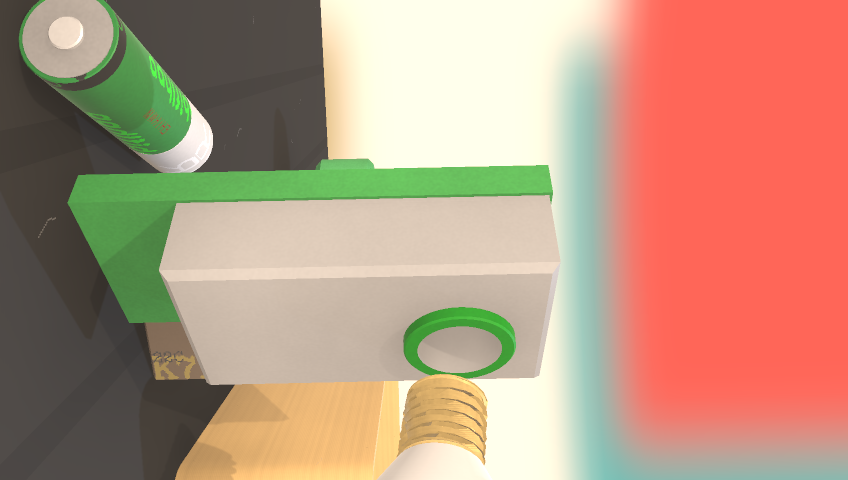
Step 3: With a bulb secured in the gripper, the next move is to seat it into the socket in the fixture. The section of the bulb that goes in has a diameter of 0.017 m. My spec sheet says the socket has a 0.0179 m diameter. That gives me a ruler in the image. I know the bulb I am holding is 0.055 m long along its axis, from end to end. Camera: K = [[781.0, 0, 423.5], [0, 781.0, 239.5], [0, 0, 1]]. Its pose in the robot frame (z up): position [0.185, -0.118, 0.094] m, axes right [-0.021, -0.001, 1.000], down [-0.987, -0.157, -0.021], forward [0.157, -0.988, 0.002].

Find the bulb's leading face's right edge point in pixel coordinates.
(484, 400)
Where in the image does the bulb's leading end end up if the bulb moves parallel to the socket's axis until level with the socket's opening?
(444, 355)
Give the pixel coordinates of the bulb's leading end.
(446, 399)
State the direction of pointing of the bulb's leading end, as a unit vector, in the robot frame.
[0.74, -0.67, 0.11]
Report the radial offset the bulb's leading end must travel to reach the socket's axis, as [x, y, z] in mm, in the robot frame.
[0.9, 1.4, 3.1]
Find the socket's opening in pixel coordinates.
(459, 350)
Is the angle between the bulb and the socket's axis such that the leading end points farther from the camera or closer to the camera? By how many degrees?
Farther, 10.2°
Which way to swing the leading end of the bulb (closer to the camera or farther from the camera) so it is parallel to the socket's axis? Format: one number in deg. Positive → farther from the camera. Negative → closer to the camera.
-10.2
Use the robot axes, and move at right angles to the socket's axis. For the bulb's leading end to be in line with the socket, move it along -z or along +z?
+z
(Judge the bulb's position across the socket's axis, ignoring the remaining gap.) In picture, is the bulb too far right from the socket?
No
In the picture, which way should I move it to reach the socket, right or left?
right
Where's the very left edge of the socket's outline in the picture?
(417, 352)
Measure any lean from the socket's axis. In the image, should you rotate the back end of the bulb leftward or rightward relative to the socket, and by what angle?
Rightward, 6.0°
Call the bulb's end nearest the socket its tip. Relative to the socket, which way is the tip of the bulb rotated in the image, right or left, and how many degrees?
Right, 6.0 degrees
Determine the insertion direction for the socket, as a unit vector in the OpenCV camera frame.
[-0.02, -0.75, 0.66]
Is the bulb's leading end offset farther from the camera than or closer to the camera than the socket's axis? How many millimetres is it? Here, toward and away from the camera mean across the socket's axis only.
Farther, 2 mm
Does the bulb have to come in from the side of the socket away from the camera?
Yes
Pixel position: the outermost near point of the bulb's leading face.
(446, 374)
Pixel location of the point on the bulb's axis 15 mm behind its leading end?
(440, 461)
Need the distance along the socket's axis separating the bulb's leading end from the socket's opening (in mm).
11 mm
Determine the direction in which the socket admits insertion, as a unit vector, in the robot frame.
[0.85, -0.53, 0.00]
